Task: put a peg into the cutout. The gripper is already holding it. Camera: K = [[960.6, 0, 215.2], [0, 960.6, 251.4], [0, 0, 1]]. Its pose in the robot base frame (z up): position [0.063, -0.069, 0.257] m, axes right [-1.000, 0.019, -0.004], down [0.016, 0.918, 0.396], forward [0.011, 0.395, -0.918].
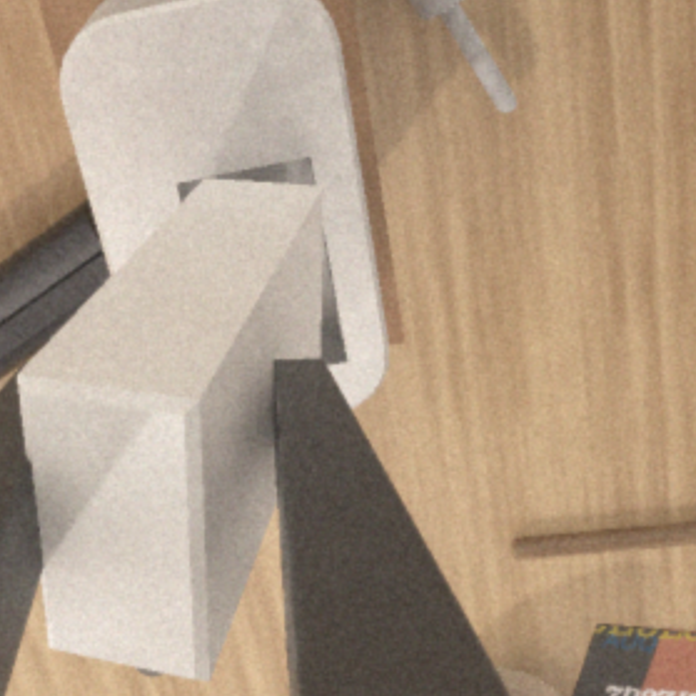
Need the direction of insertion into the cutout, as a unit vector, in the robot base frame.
[0.00, 0.00, -1.00]

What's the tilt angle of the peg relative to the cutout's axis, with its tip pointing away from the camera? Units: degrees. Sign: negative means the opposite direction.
2

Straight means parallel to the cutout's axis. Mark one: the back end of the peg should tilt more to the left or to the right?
right

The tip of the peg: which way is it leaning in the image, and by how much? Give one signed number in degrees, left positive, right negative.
-16°

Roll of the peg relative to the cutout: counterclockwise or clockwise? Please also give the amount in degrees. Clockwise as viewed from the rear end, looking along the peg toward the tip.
Clockwise, 10°

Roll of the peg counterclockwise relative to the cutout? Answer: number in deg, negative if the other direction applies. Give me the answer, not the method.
-10

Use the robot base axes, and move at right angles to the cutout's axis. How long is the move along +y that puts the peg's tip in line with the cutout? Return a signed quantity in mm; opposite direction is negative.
0.5

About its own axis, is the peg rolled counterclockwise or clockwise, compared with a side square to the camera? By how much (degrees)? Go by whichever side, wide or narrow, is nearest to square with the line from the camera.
Counterclockwise, 28°
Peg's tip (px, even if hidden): (265, 282)
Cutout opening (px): (265, 276)
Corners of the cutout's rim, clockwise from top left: (176, 183), (310, 156), (348, 362), (224, 384)
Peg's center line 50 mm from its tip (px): (162, 458)
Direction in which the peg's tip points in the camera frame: [0.28, -0.37, 0.88]
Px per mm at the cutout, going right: 6.1
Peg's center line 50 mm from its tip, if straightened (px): (285, 471)
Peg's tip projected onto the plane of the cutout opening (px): (264, 273)
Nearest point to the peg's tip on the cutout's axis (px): (266, 285)
